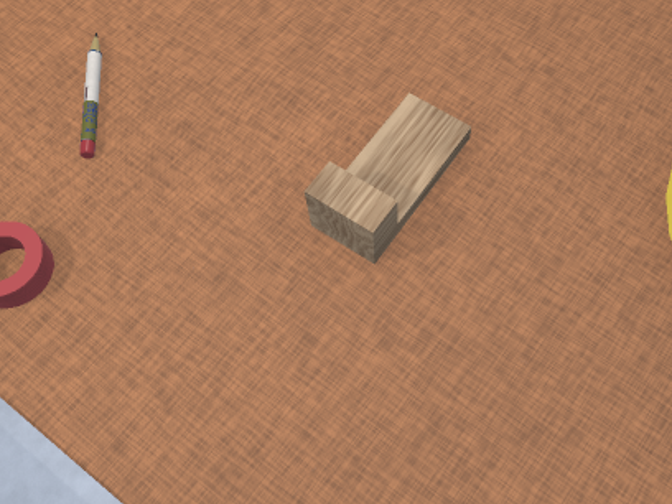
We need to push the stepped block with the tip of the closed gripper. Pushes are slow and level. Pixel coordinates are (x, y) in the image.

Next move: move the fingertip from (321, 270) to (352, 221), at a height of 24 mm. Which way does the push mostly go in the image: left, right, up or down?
up

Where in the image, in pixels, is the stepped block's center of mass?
(380, 185)

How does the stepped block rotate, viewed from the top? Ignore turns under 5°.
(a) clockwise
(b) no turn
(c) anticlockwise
b
